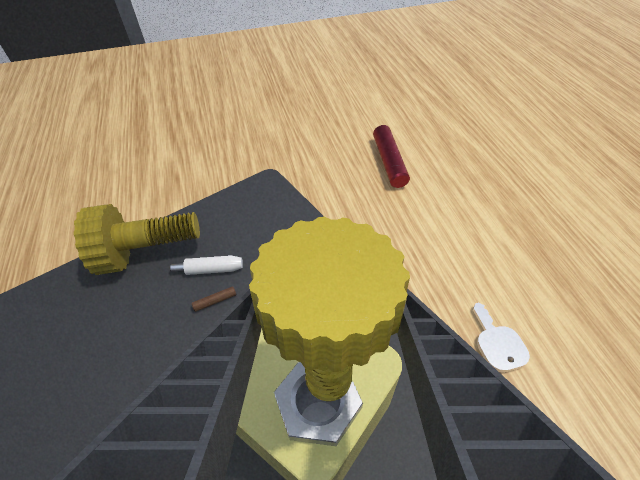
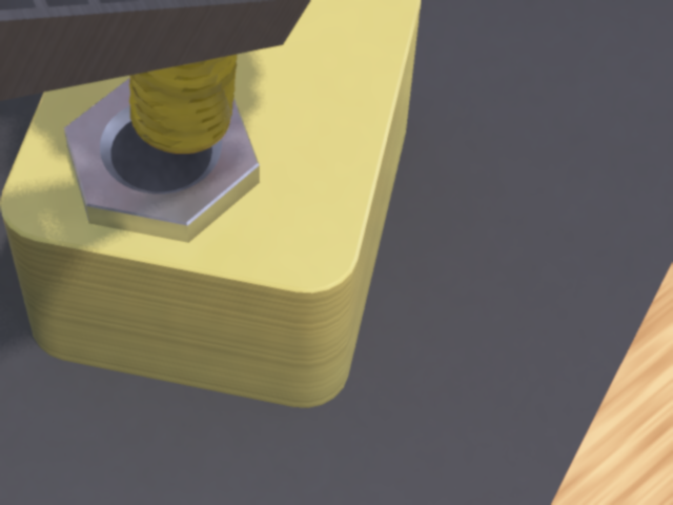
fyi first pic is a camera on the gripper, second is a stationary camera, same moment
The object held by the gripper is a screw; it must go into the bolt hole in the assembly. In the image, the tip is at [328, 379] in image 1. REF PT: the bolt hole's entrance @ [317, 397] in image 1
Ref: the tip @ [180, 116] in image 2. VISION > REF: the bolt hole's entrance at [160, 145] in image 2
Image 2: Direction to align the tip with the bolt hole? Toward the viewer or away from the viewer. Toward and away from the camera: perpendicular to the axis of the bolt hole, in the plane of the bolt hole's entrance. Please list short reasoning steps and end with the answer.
Image 2: tip at [180, 116], bolt hole at [160, 145]
Image 1: tip at [328, 379], bolt hole at [317, 397]
Let g be the gap along the axis, d the offset away from image 2's camera, and s the offset to the right in image 2
s ≈ 4.4 mm
In image 2 it looks 5.0 mm out along the axis: 0.62 g + 0.79 d - 0.01 s = 5.0
In image 1 it looks 5.2 mm across the axis (right is positive): -0.92 d + 0.38 s = 5.2
Solving: g = 13.0 mm, d = -3.8 mm
So: Away
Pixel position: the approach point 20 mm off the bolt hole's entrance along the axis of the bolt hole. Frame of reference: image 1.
[316, 380]
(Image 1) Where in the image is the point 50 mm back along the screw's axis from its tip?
[328, 313]
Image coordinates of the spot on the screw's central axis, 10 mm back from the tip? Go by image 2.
[182, 82]
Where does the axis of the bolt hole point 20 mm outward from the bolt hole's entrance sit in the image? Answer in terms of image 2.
[154, 80]
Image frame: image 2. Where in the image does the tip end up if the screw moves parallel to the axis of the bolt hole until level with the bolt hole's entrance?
[184, 158]
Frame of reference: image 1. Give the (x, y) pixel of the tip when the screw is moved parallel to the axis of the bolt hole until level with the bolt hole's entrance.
[328, 390]
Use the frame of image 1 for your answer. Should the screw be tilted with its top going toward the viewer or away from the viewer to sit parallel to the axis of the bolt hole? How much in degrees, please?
Toward, 5°
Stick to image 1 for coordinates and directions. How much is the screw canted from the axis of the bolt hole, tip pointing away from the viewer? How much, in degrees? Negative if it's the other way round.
-5
